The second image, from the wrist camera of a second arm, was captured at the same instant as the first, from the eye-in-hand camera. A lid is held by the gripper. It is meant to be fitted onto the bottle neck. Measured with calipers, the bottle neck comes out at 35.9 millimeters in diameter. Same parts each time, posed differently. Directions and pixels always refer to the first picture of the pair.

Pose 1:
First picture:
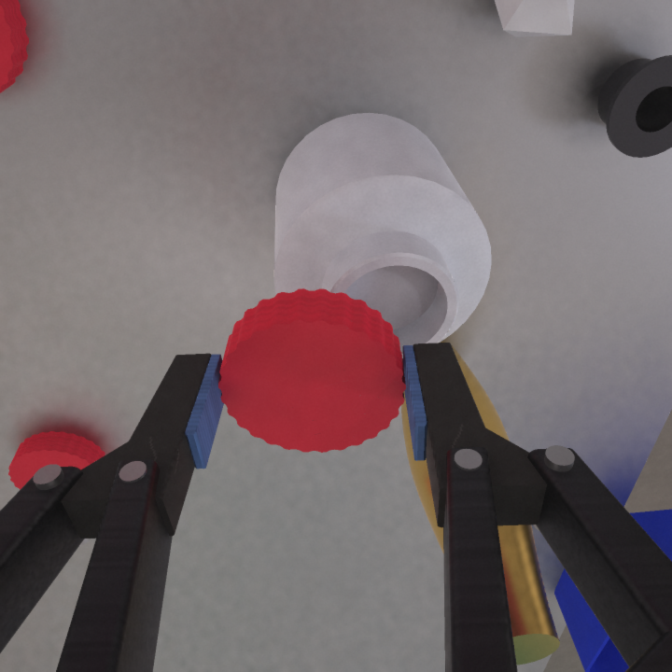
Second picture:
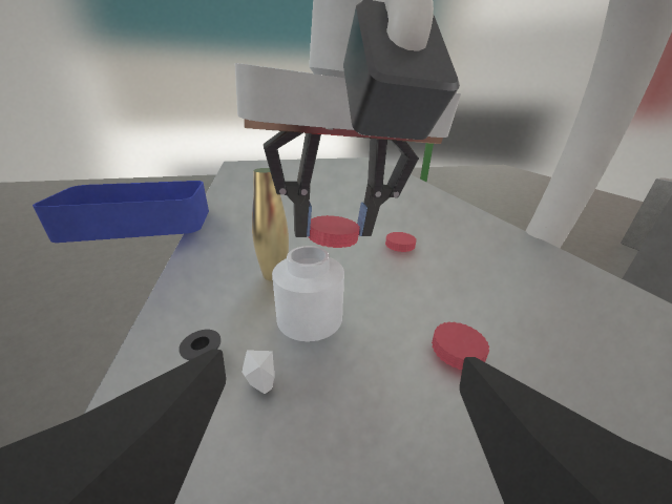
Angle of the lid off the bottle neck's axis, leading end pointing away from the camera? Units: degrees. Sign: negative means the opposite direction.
0
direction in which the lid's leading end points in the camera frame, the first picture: [0.01, -0.64, 0.77]

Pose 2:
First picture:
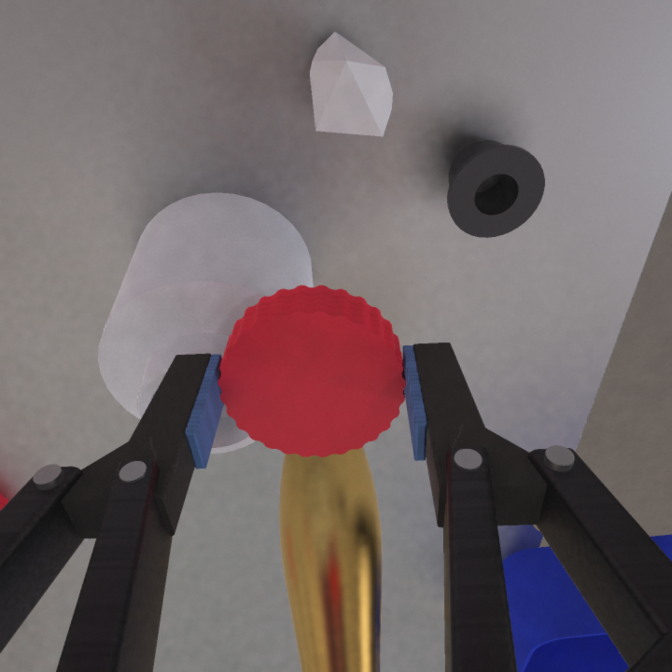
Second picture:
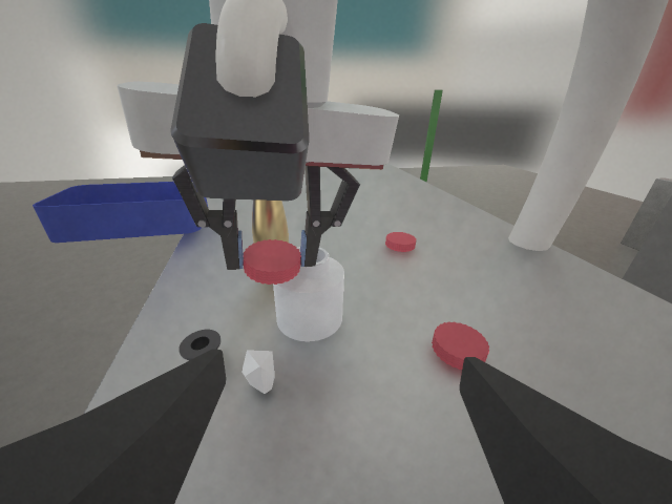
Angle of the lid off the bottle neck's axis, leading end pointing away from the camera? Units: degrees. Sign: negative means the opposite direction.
5
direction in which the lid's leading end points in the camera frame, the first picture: [0.01, -0.56, 0.83]

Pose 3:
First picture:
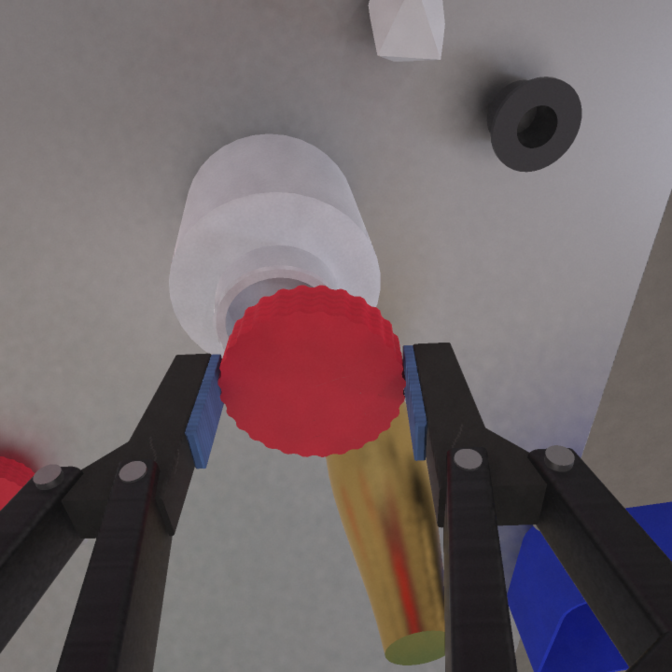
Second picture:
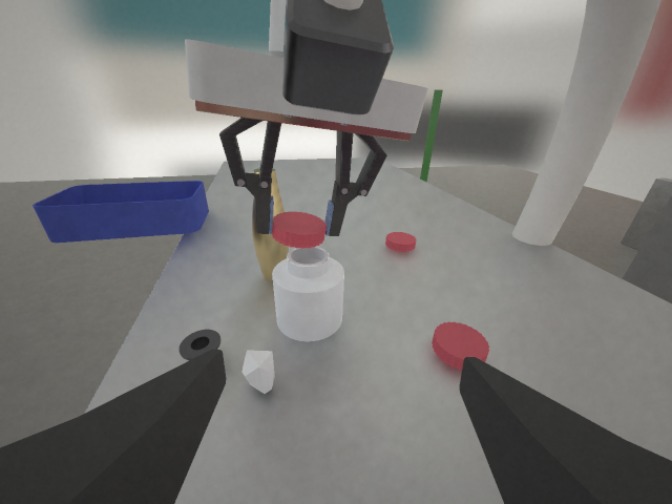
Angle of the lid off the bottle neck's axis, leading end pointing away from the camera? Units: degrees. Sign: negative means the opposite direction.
3
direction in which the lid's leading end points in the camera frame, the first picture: [0.01, -0.56, 0.83]

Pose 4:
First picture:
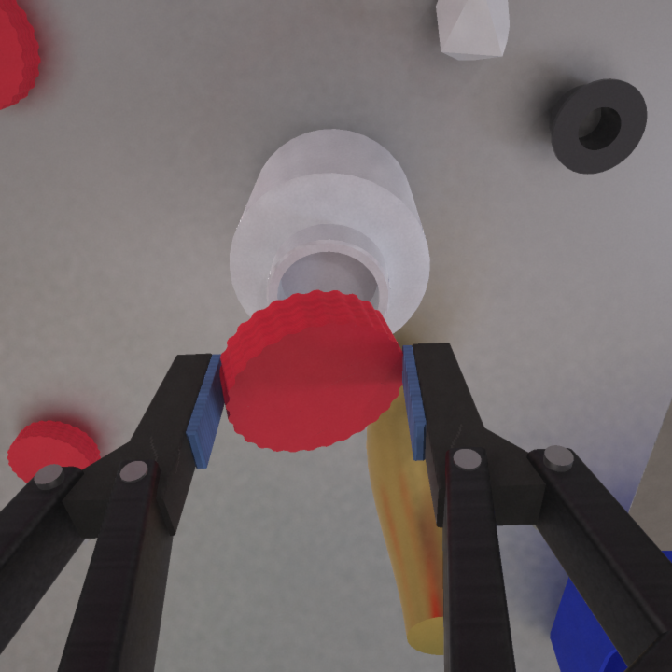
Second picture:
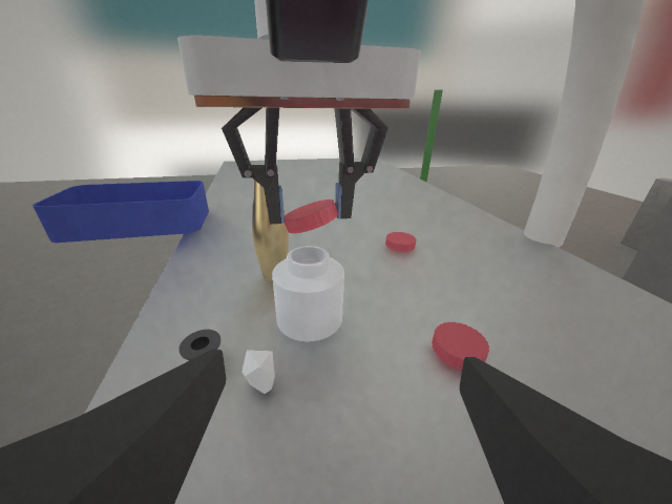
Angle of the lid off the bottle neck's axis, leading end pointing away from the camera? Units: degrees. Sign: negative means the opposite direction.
-8
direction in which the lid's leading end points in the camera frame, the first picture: [-0.29, -0.66, 0.70]

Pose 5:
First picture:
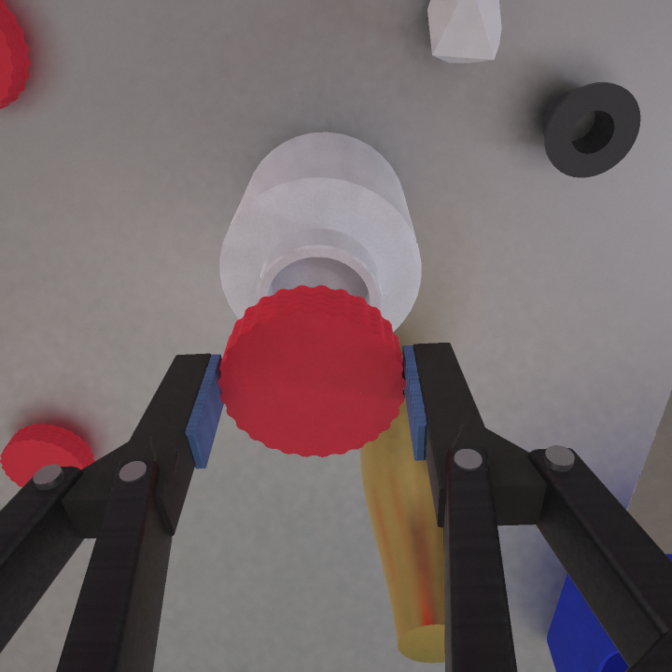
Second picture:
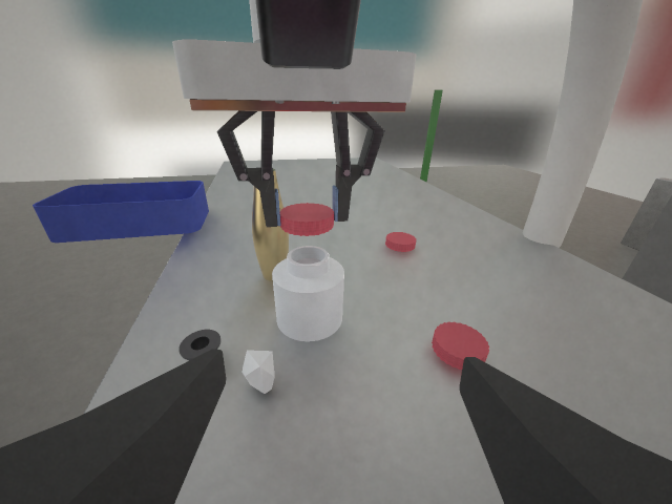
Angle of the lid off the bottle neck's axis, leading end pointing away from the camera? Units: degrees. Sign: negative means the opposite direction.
0
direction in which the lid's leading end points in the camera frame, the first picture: [0.01, -0.56, 0.83]

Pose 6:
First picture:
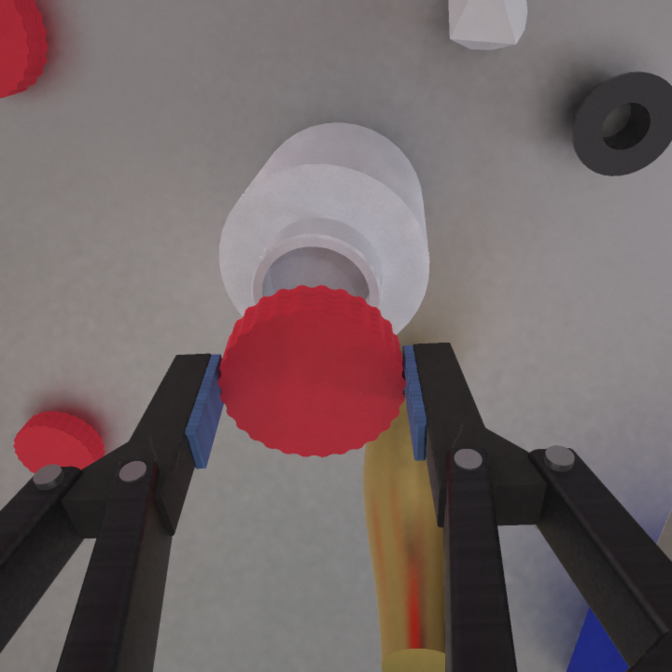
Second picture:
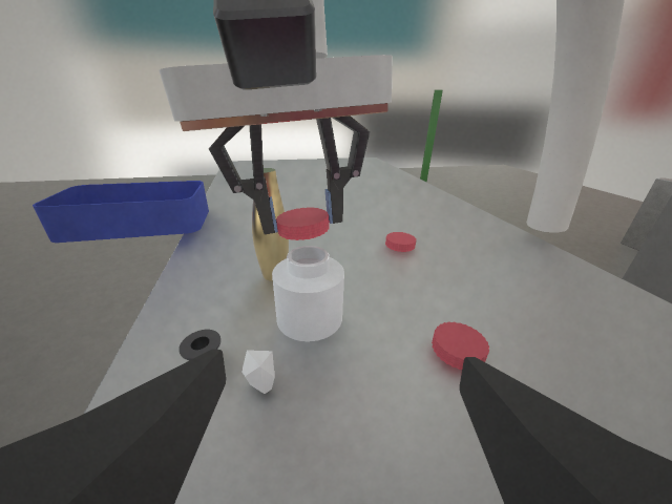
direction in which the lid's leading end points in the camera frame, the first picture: [0.01, -0.56, 0.83]
